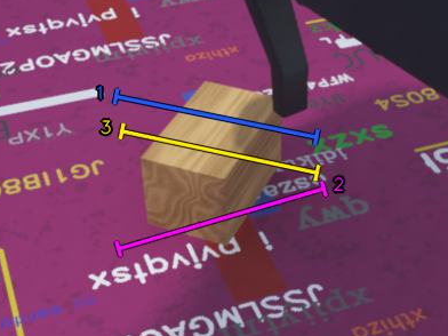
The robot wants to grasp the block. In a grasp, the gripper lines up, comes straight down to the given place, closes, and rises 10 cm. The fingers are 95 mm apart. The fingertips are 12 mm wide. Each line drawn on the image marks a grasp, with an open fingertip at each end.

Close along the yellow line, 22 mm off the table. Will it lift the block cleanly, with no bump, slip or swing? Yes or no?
Yes
